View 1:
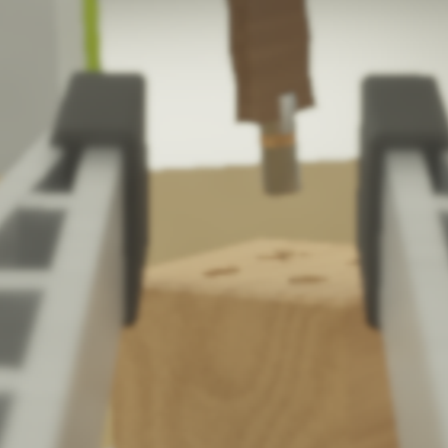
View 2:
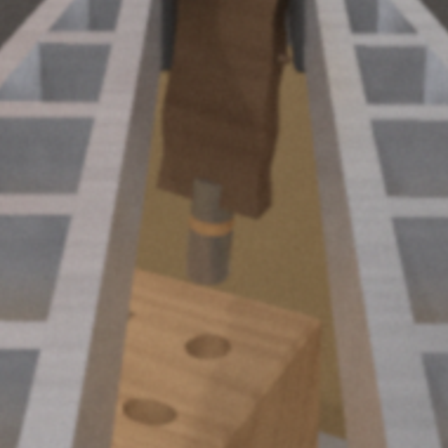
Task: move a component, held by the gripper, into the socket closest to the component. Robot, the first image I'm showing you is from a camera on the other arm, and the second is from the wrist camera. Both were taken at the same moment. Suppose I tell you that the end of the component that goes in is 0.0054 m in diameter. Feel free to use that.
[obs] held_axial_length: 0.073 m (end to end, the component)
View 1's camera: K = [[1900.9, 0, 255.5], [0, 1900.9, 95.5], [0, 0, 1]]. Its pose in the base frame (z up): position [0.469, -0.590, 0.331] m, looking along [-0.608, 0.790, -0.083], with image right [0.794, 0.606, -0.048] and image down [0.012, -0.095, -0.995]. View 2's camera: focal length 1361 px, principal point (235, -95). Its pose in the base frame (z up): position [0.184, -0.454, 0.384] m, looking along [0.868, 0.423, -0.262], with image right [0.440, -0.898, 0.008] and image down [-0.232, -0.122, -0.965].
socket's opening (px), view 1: (308, 279)
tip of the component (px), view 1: (282, 192)
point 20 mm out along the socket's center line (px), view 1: (301, 132)
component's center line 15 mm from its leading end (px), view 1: (273, 82)
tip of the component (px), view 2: (207, 273)
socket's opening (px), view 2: (207, 346)
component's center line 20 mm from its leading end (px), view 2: (219, 123)
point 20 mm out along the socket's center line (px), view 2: (208, 201)
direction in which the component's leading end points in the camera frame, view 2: [-0.08, 0.96, 0.28]
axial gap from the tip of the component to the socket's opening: 11.9 mm
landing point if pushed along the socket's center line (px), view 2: (206, 360)
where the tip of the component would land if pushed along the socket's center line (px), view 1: (286, 279)

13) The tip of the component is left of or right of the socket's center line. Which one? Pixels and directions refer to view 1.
left

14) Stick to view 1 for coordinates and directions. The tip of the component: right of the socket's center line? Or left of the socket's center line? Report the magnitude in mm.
left, 3.0 mm

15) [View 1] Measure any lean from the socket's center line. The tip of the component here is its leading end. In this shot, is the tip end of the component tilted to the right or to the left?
It's tilted to the right.

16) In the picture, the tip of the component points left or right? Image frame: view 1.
right

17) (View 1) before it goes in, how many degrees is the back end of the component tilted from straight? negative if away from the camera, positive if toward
+4°

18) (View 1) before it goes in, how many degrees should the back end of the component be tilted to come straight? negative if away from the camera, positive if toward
-4°
